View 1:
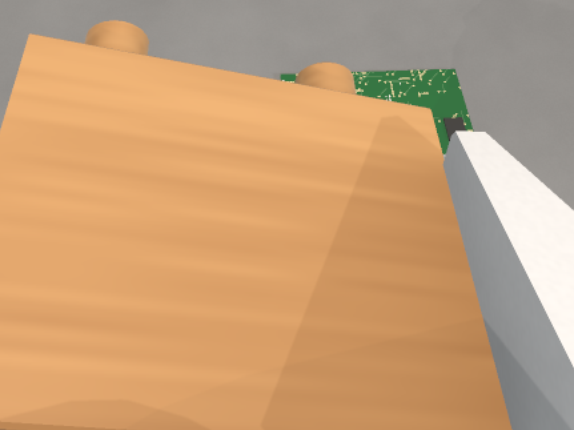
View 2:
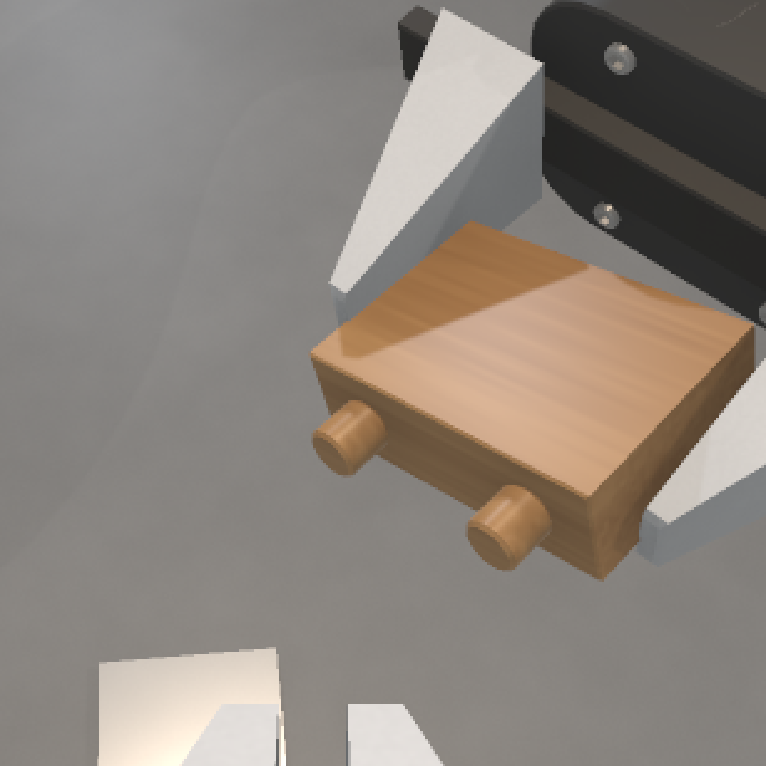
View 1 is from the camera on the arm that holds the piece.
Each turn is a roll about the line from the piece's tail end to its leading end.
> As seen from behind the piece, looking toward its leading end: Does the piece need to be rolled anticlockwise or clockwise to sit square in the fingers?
anticlockwise
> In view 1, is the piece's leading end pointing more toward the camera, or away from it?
away
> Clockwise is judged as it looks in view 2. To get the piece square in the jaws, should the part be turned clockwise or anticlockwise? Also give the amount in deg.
16° clockwise
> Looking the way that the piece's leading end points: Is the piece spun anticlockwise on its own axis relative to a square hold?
no
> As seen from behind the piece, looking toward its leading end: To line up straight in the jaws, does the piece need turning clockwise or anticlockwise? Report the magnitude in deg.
16° anticlockwise
